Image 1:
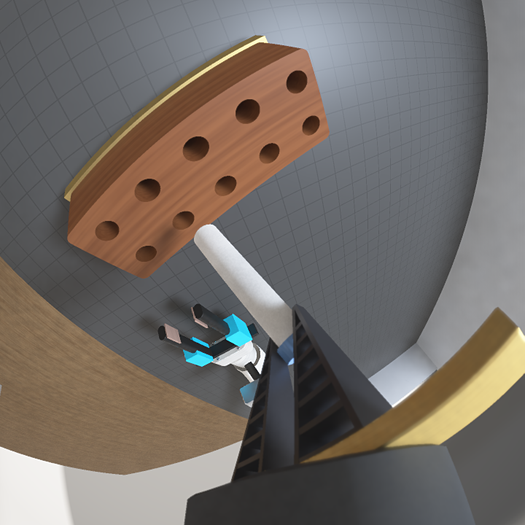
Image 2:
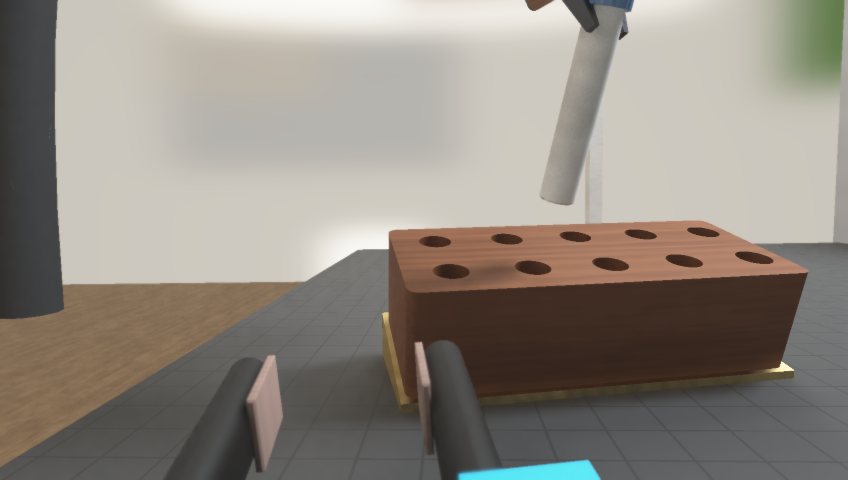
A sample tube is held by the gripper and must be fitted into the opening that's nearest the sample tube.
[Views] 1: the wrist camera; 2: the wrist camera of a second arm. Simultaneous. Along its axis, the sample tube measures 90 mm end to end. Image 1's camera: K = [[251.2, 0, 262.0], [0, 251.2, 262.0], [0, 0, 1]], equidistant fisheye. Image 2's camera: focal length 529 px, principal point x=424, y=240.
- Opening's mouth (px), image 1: x=183, y=220
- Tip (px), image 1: x=204, y=234
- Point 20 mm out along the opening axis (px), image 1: x=192, y=238
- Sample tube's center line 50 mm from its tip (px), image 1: x=252, y=290
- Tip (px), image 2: x=556, y=200
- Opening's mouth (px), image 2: x=532, y=267
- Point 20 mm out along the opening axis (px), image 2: x=537, y=226
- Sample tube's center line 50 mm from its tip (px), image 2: x=584, y=88
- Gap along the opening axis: 30.4 mm
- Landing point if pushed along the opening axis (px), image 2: x=549, y=261
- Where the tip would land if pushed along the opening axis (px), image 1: x=189, y=206
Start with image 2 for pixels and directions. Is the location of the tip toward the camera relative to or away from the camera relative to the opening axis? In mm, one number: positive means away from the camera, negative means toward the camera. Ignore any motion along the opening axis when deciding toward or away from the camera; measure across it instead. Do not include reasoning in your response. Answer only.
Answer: 10.1
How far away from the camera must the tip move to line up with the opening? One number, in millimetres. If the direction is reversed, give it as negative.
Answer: -10.1
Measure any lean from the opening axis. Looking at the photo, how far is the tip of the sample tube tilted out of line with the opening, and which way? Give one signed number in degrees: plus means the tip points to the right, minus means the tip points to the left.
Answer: -7.5°
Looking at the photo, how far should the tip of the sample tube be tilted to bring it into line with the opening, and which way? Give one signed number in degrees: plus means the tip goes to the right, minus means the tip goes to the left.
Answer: 7.5°
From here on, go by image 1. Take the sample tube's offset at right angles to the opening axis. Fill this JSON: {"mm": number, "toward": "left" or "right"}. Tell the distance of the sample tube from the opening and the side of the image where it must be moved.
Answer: {"mm": 8.4, "toward": "left"}
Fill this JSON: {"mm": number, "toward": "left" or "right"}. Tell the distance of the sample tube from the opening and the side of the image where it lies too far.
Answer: {"mm": 8.4, "toward": "right"}
